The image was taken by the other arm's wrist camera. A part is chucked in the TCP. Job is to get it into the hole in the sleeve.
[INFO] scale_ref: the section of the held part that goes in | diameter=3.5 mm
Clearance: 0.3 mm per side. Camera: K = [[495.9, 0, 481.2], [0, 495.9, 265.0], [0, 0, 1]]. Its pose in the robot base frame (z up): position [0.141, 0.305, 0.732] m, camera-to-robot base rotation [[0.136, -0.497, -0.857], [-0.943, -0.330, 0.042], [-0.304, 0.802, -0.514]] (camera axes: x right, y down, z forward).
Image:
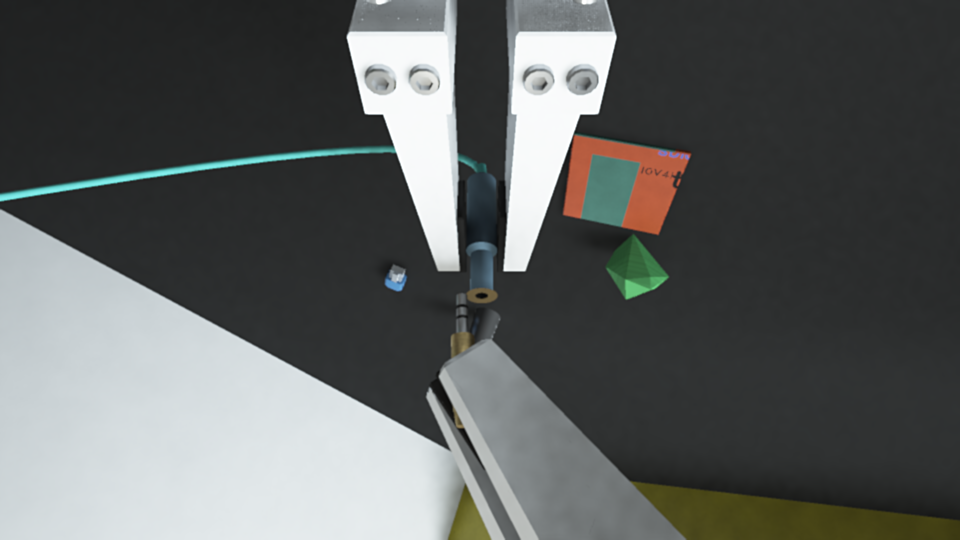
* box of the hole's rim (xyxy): [475, 292, 488, 298]
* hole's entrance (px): (481, 295)

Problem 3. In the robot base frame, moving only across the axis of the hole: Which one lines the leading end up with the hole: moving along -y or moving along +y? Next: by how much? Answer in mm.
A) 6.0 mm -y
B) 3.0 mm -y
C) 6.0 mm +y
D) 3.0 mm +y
A

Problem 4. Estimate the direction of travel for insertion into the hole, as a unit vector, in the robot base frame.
[-0.03, 0.30, -0.95]
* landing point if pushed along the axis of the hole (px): (461, 293)
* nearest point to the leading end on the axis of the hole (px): (481, 296)

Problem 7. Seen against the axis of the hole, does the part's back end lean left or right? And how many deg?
2° right

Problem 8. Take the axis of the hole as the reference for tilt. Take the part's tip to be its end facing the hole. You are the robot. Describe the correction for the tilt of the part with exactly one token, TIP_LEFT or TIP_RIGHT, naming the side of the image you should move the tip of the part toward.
TIP_RIGHT
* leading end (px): (461, 294)
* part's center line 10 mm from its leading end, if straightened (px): (461, 323)

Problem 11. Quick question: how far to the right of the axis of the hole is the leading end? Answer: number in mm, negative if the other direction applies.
-6.2

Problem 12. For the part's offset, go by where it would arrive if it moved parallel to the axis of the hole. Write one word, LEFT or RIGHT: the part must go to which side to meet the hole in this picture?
RIGHT
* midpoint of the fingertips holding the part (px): (454, 365)

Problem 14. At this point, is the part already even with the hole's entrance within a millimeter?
yes
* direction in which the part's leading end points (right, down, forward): [-0.04, -0.87, 0.50]
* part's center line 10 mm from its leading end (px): (462, 324)

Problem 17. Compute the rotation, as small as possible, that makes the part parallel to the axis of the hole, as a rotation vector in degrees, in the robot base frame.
[-2, 1, 1]
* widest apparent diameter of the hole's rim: 13 px
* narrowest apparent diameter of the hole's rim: 6 px
